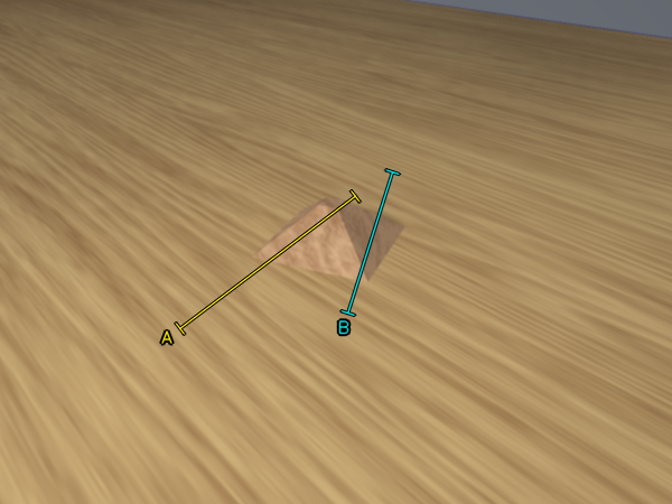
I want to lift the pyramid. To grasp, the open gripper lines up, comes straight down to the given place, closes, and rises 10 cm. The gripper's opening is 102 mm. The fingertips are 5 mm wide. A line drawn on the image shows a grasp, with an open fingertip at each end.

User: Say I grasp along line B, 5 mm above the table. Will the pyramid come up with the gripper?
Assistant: No.
